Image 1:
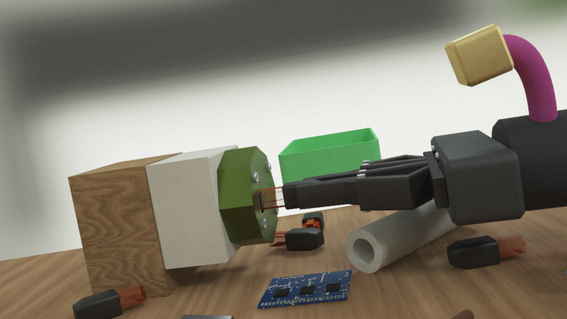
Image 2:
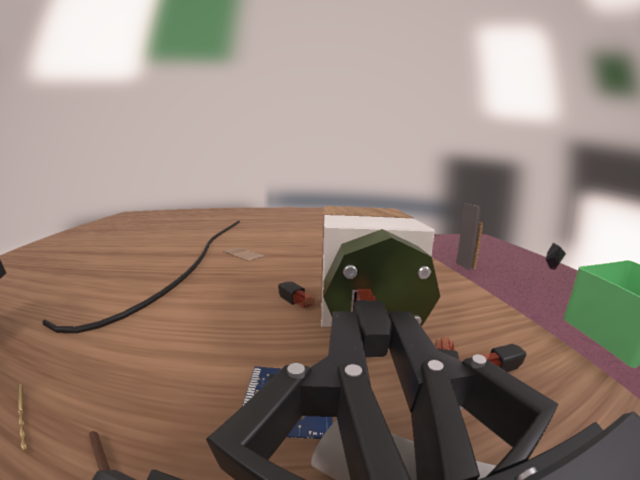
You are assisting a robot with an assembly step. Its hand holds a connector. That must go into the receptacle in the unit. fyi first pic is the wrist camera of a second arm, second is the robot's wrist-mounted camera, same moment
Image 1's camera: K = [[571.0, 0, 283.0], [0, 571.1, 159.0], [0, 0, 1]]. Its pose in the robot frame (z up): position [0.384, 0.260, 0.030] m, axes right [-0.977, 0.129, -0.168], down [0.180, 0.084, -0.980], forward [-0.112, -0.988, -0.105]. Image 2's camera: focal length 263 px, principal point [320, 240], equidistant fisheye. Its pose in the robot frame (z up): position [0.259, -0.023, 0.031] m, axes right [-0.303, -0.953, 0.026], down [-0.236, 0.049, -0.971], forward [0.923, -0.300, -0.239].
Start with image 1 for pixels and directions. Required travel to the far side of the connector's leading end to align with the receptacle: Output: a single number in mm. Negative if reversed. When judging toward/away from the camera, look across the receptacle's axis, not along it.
-0.8
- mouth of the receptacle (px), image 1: [261, 202]
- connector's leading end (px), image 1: [261, 199]
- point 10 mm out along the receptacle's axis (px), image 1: [277, 200]
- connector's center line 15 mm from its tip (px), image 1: [285, 196]
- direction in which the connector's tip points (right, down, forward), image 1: [-0.97, 0.14, 0.21]
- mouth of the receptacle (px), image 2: [360, 302]
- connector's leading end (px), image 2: [363, 299]
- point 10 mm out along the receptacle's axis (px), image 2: [363, 312]
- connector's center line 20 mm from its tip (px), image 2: [369, 320]
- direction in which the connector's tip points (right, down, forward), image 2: [0.02, -0.24, 0.97]
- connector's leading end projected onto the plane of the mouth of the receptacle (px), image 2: [363, 299]
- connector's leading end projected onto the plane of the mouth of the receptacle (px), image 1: [261, 199]
